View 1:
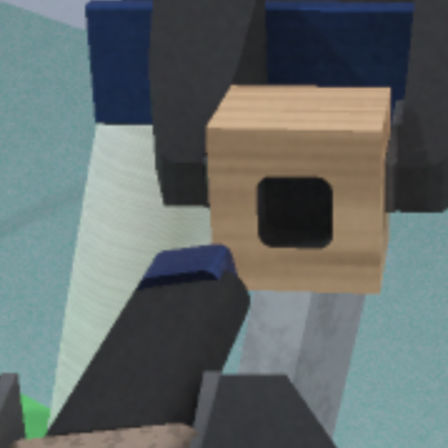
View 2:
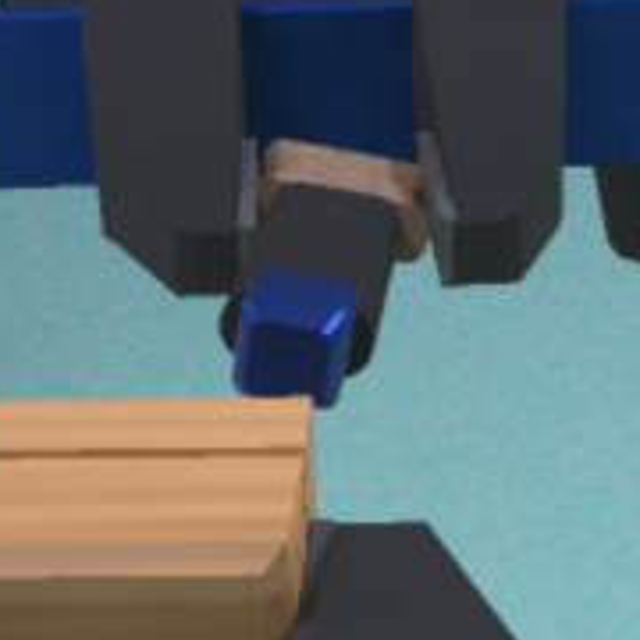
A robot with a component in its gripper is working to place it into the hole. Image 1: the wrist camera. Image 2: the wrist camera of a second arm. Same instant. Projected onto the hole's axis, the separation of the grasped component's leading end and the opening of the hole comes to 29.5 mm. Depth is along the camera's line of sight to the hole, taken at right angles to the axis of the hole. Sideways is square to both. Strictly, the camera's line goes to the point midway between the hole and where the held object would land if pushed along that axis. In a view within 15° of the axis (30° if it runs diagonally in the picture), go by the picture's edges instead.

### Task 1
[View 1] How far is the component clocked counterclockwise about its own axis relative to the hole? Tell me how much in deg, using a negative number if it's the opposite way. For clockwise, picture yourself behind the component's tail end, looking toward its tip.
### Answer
10.8
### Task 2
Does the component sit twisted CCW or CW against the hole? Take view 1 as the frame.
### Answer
It sits twisted 10.8° CCW.
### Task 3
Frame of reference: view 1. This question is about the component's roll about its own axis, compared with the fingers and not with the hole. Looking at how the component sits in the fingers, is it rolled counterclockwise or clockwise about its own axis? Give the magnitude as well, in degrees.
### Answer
Counterclockwise, 11.0 degrees
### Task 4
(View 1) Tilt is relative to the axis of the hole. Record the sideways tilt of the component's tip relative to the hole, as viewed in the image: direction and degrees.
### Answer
Right, 1.6°
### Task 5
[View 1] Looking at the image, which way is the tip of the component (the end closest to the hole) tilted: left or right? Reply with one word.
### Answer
right
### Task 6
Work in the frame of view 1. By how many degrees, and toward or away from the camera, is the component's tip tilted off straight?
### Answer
2.8 degrees, toward the camera.
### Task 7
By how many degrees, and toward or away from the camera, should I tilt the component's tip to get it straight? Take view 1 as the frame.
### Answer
2.8 degrees, away from the camera.
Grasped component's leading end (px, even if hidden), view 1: (204, 275)
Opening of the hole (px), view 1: (294, 212)
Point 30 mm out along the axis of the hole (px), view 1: (265, 296)
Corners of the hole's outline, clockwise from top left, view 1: (255, 175), (332, 177), (333, 249), (258, 247)
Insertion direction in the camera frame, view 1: [0.11, -0.44, 0.89]
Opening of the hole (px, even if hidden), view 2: (158, 545)
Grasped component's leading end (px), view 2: (286, 363)
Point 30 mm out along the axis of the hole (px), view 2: (203, 387)
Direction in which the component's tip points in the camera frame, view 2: [-0.05, 0.43, -0.90]
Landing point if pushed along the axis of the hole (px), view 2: (256, 515)
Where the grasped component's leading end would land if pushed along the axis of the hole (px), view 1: (241, 195)
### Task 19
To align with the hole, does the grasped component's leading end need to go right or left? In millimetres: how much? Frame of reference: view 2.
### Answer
Left, 7 mm
